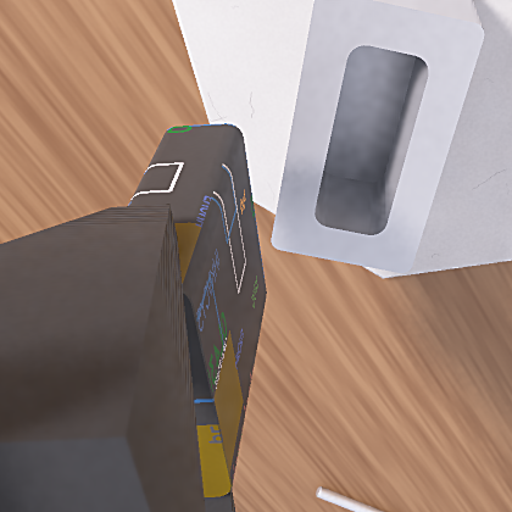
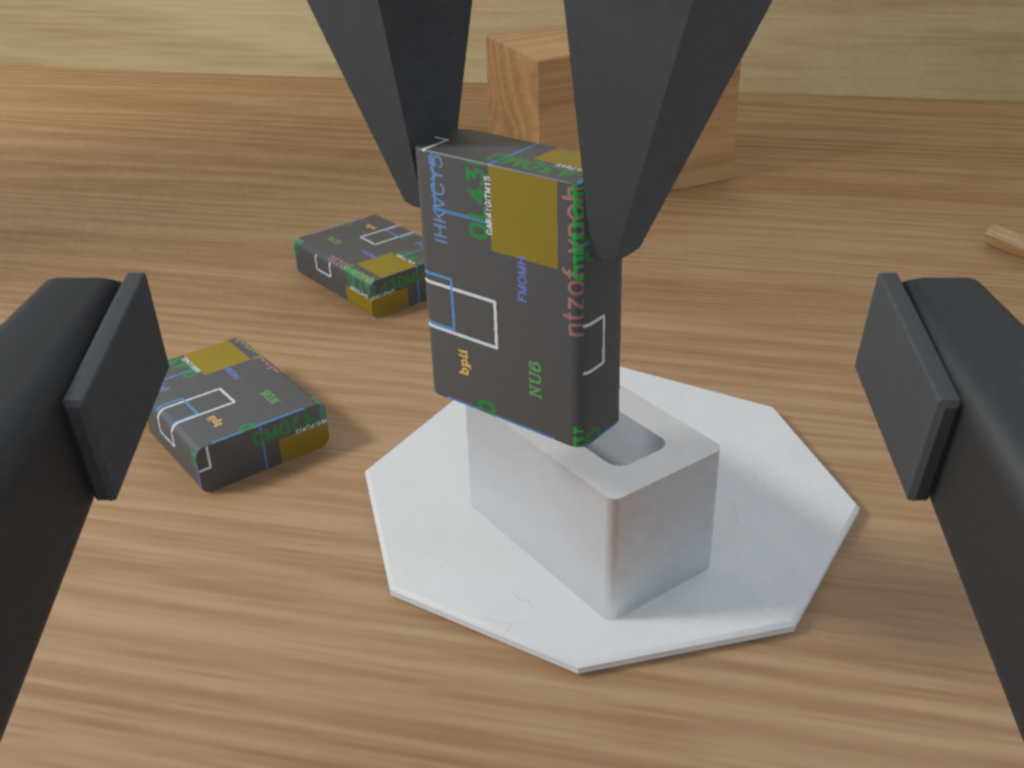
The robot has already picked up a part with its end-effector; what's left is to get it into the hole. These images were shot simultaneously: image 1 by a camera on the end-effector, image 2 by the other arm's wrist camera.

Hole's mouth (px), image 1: (368, 147)
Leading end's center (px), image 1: (218, 221)
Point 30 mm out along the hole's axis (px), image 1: (367, 236)
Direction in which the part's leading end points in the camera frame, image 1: [0.04, -0.60, 0.80]
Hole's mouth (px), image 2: (586, 418)
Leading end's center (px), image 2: (523, 404)
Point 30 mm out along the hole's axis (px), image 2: (588, 279)
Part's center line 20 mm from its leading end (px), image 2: (520, 299)
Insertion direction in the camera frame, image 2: [0.02, 0.86, 0.51]
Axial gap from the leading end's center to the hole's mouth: 17 mm
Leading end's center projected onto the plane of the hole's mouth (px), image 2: (525, 483)
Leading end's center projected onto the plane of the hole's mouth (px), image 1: (232, 174)

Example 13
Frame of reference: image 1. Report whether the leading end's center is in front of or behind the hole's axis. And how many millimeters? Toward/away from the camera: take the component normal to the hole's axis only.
10 mm behind

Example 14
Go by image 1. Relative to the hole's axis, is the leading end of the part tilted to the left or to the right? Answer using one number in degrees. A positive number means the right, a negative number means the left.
0

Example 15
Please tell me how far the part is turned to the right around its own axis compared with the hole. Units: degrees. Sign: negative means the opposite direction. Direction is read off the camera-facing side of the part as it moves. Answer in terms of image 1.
-16

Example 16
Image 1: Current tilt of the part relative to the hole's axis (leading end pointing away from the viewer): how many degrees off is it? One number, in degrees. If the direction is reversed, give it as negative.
1
